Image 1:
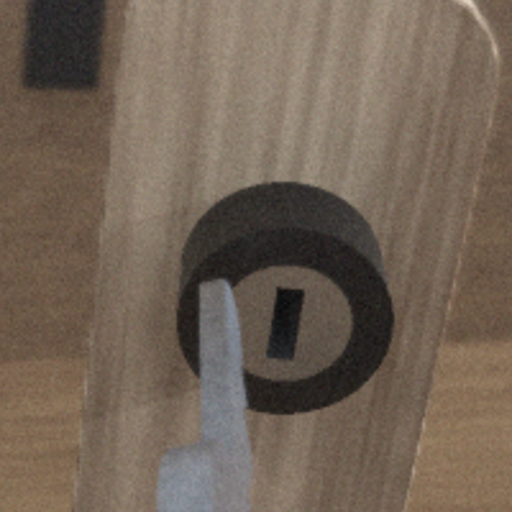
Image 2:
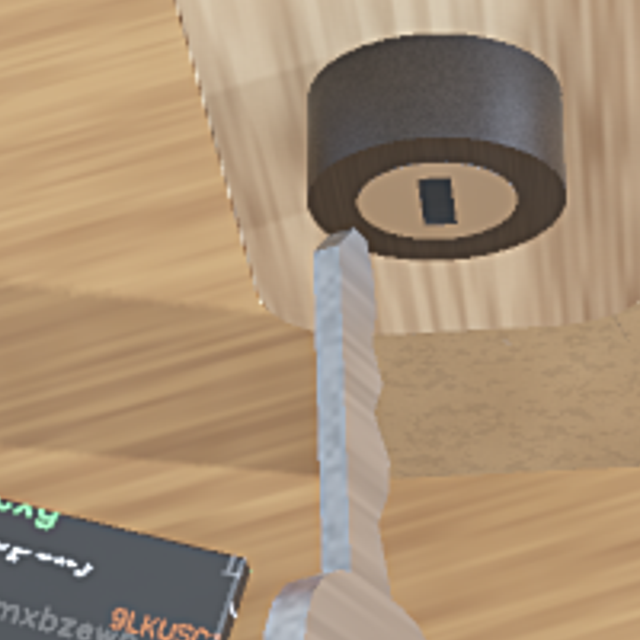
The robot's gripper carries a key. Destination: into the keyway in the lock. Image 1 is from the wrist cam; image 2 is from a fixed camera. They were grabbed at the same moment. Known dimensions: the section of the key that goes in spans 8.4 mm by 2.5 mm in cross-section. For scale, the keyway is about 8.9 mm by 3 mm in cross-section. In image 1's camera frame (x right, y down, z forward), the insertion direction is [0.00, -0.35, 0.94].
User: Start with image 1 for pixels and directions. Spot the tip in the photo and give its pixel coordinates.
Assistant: [221, 301]
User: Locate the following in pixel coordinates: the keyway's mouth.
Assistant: [285, 324]
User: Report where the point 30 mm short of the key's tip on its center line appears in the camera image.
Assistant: [230, 508]
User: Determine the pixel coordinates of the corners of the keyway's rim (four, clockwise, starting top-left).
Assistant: [277, 286], [305, 289], [293, 360], [265, 357]
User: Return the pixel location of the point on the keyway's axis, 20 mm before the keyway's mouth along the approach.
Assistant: [294, 445]
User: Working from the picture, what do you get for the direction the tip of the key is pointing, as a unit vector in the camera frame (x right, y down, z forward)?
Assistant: [-0.03, -0.34, 0.94]
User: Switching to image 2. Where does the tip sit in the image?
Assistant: [347, 238]
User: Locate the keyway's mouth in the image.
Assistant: [437, 201]
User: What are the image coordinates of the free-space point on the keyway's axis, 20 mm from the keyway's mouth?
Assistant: [442, 405]
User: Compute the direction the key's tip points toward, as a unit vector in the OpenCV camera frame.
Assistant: [-0.06, -0.84, 0.55]
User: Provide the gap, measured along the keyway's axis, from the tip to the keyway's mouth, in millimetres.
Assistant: 6.4 mm
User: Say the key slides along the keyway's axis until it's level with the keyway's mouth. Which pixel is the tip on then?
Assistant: [346, 174]
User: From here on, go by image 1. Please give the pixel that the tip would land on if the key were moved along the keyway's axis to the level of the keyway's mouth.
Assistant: [222, 268]
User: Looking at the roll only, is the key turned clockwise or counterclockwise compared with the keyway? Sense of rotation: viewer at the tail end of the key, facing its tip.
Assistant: Counterclockwise
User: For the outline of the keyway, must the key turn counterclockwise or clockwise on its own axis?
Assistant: Clockwise
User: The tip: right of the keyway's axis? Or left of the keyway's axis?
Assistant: Left
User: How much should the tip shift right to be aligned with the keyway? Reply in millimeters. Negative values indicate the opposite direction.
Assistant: 6.5
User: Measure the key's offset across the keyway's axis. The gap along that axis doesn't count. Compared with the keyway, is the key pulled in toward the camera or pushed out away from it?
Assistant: Pulled in
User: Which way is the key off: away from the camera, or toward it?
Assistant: toward
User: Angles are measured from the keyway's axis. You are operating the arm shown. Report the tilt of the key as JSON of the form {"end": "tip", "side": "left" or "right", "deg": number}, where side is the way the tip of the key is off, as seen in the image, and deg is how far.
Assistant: {"end": "tip", "side": "left", "deg": 2}
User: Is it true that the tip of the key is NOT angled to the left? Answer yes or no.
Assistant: no
